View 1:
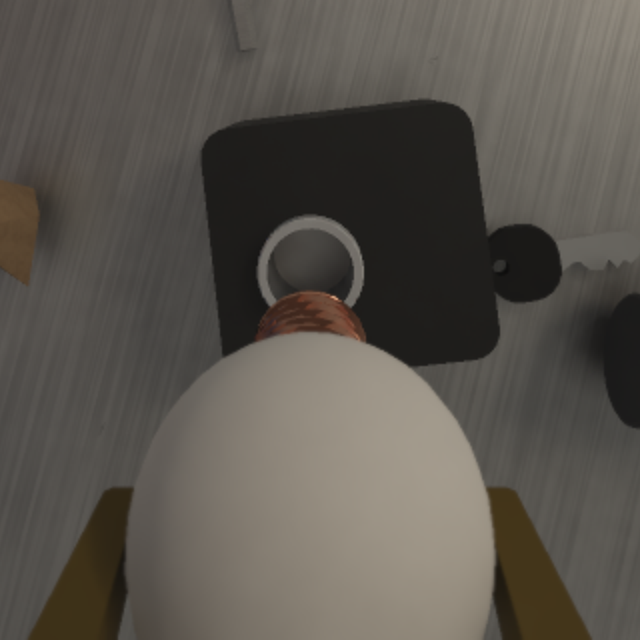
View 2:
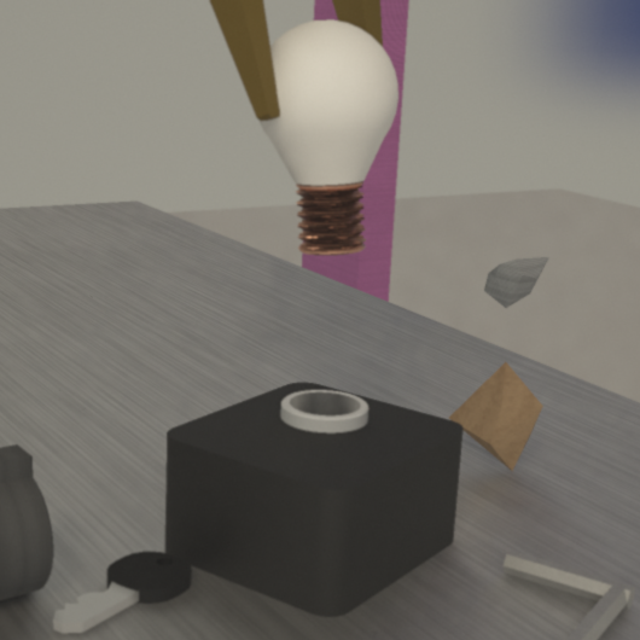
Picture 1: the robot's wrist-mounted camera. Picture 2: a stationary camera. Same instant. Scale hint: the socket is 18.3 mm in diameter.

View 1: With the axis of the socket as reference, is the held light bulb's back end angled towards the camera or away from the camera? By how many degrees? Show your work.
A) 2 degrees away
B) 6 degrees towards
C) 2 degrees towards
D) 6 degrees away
If it were straight, the held light bulb would be seen about 20° from end-on
It's seen about 26° from end-on
Its back end leans 26 - 20 = 6° away from the camera, so its leading end points towards the camera
Final answer: D
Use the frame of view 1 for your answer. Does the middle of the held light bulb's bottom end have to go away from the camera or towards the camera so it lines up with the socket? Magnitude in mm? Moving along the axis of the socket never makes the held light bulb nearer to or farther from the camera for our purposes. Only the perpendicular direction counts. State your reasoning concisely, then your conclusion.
View 1: leading end at [309, 342], socket at [310, 272]
View 2: leading end at [332, 249], socket at [325, 403]
Let g be the gap along the axis, d the offset away from view 1's camera, and s the offset to the right in view 1
s ≈ 1.1 mm
In view 1 it looks 9.9 mm out along the axis: 0.26 g + 0.96 d - 0.01 s = 9.9
In view 2 it looks 37.7 mm out along the axis: 0.94 g + 0.24 d - 0.22 s = 37.7
Solving: g = 40.5 mm, d = -0.7 mm
Final answer: 0.7 mm away
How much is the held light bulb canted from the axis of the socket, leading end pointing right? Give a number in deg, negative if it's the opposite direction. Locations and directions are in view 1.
-2
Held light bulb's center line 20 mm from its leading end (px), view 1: [309, 419]
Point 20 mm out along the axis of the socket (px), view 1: [306, 303]
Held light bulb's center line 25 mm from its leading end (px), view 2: [328, 147]
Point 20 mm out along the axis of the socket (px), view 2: [329, 328]
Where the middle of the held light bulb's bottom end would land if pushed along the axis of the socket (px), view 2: [323, 405]
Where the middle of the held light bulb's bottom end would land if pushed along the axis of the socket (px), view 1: [316, 269]
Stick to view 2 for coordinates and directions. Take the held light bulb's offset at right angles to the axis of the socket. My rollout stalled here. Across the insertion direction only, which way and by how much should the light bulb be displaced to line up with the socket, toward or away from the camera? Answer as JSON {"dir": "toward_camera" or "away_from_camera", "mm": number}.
{"dir": "away_from_camera", "mm": 1.3}
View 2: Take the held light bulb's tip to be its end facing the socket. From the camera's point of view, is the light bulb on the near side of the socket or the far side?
The near side.
